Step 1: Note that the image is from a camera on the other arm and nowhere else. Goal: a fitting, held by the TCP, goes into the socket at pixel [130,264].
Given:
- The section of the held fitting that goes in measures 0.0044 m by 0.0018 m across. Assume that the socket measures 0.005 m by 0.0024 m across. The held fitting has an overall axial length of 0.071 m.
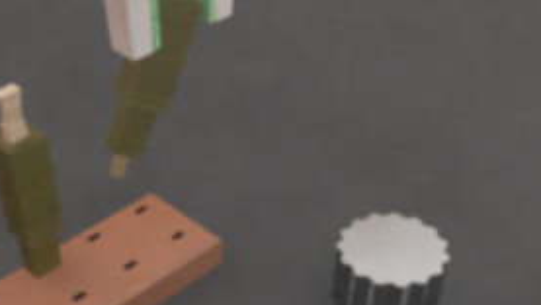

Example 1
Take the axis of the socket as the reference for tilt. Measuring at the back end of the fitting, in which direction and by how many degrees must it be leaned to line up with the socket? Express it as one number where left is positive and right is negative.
+24°
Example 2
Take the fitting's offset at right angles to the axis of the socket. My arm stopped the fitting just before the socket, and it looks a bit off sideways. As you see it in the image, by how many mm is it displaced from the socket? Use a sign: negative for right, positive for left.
+1 mm
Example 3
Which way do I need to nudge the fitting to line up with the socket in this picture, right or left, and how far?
Right, 1 mm
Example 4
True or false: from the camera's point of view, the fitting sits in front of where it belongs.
False
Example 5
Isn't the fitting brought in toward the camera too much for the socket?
No
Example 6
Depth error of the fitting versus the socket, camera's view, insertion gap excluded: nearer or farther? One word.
farther
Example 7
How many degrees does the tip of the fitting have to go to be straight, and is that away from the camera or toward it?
16°, away from the camera
